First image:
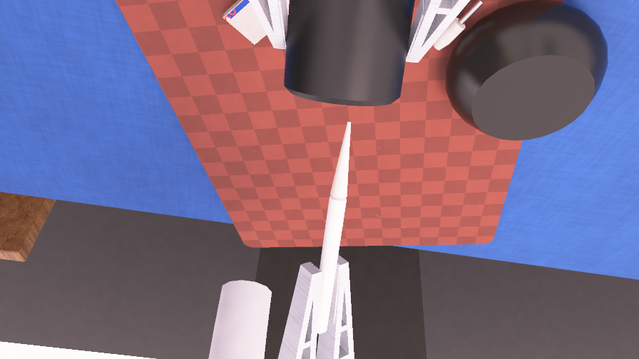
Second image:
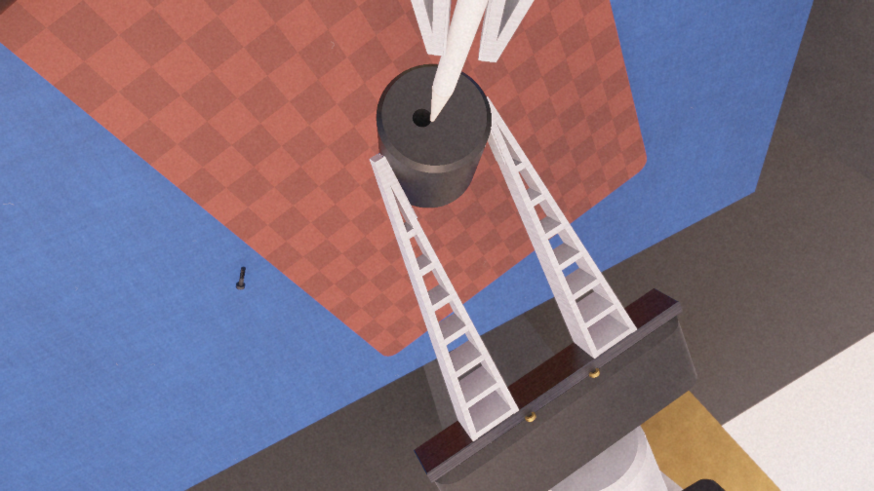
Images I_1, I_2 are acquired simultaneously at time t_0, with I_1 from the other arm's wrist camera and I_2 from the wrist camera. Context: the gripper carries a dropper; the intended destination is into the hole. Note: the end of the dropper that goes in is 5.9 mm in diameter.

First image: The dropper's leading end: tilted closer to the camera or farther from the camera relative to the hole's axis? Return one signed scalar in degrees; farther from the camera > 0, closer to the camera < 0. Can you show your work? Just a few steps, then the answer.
Leading end at (349, 121)
50 mm back along its center line: (329, 258)
If it were straight, that would be at (333, 254)
The difference has a component of 4.7 px closer to the camera
At about 1.34 px/mm, that's 4.7 / 1.34 = 3.5 mm
Its back end leans asin(3.5 / 50) = 4° that way, so its leading end points farther from the camera
=> 4

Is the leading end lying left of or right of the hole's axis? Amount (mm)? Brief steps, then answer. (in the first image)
Leading end at (349, 121), hole at (353, 95)
Gap along the axis ≈ 8.0 mm
Pushed straight in, it lands at (352, 97)
Its miss has a component of 1.0 px left
Scale that way ≈ 3.02 px/mm
Offset = 1.0 / 3.02 = 0.3 mm
=> 0.3 mm left

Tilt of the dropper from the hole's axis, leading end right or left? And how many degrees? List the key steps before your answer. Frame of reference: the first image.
Leading end at (349, 121)
50 mm back along its center line: (329, 258)
If it were straight, that would be at (333, 254)
The difference has a component of 3.8 px left
At about 2.74 px/mm, that's 3.8 / 2.74 = 1.4 mm
Its back end leans asin(1.4 / 50) = 2° that way, so its leading end points right
=> 2 degrees right

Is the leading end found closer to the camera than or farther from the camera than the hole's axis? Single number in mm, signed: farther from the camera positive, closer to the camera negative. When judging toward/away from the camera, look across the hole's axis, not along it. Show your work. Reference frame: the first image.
The first image: leading end at (349, 121), hole at (353, 95)
The second image: leading end at (432, 119), hole at (422, 117)
Let g be the gap along the axis, d the offset away from the first image's camera, and s the offset to the right in the first image
s ≈ -0.3 mm
In the first image it looks 8.6 mm out along the axis: 0.99 g - 0.16 d = 8.6
In the second image it looks -0.2 mm out along the axis: 0.38 g + 0.72 d - 0.58 s = -0.2
Solving: g = 7.9 mm, d = -4.7 mm
=> -4.7

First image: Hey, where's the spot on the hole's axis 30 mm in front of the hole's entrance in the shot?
(343, 179)

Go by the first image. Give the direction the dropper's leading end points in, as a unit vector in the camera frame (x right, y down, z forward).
[0.13, -0.95, -0.27]

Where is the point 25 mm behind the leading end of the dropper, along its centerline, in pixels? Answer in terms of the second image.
(442, 89)

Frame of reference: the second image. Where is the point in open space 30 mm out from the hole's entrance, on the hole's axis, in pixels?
(425, 77)

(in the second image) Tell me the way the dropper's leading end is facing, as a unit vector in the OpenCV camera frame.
[-0.12, 0.15, 0.98]

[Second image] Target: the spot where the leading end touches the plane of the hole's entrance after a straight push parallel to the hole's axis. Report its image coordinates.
(431, 129)
